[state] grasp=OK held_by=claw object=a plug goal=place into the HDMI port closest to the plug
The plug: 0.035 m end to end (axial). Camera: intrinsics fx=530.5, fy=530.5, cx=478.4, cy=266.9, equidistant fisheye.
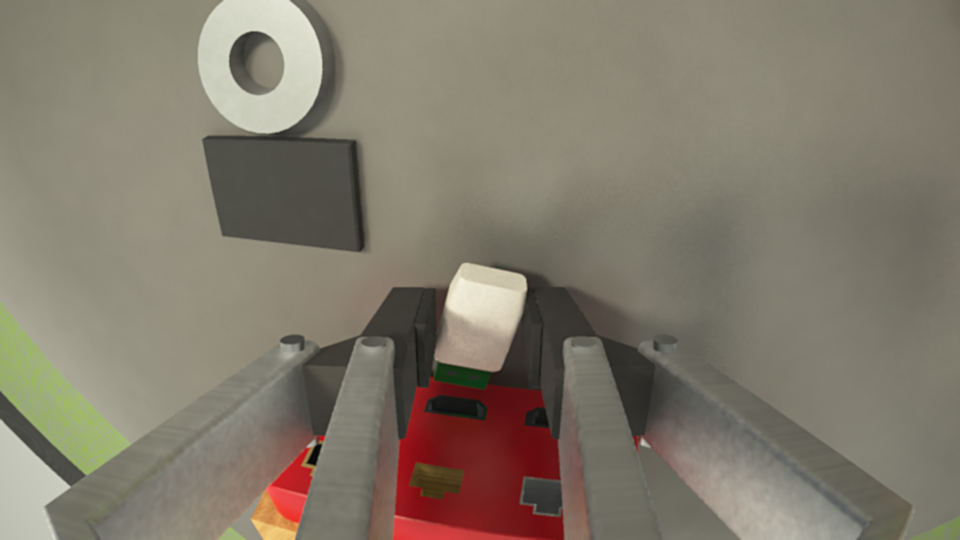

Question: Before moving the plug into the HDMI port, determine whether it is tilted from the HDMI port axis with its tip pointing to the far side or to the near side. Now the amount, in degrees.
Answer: far side, 3°

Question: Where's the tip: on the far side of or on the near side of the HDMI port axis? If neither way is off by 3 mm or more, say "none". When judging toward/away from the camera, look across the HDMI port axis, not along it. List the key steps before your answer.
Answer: Tip at [459, 379], HDMI port at [456, 406]
Gap along the axis ≈ 5.2 mm
Pushed straight in, it lands at [459, 393]
Its miss has a component of 13.7 px to the far side
Scale that way ≈ 2.69 px/mm
Offset = 13.7 / 2.69 = 5.1 mm
So: far side

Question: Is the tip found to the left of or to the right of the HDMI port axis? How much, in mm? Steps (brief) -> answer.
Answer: Tip at [459, 379], HDMI port at [456, 406]
Gap along the axis ≈ 5.2 mm
Pushed straight in, it lands at [459, 393]
Its miss has a component of 3.5 px right
Scale that way ≈ 3.7 px/mm
Offset = 3.5 / 3.7 = 0.9 mm
So: right, 0.9 mm

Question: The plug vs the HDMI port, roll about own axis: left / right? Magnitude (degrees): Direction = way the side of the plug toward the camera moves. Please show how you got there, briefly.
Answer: Across its tip, its midline runs from [433, 375] to [484, 384]
Matched to the HDMI port, that would run from [434, 371] to [484, 387]
So it's rolled about 10° right
So: right, 10°

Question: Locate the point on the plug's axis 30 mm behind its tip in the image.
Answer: [488, 294]

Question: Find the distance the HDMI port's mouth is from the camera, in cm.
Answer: 14.3 cm

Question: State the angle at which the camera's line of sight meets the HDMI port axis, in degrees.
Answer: 42°

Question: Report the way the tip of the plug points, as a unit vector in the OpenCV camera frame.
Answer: [-0.24, 0.79, 0.56]

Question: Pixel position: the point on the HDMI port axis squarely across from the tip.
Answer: [456, 393]
